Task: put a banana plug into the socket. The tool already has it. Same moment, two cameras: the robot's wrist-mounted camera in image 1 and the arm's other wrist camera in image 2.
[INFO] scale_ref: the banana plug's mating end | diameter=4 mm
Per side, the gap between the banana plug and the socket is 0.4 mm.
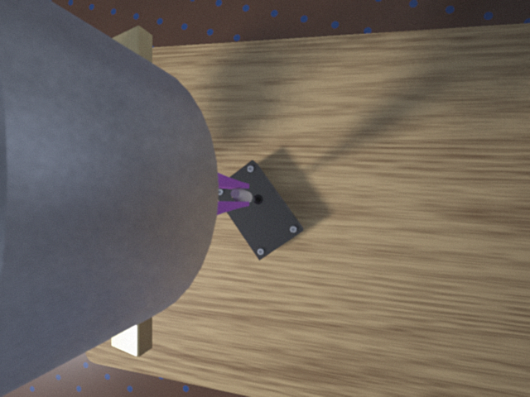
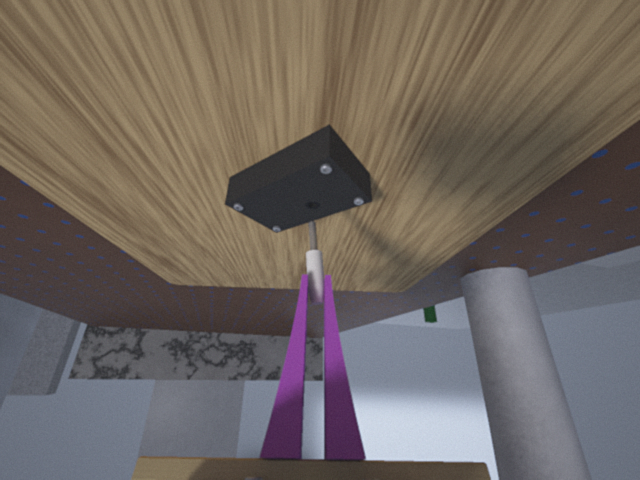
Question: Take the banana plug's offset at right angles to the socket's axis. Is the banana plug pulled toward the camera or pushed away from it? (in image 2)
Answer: pulled
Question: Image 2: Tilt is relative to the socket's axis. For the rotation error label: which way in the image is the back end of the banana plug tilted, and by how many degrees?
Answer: Right, 5°
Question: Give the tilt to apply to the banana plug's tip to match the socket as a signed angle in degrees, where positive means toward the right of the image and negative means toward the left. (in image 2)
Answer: +5°
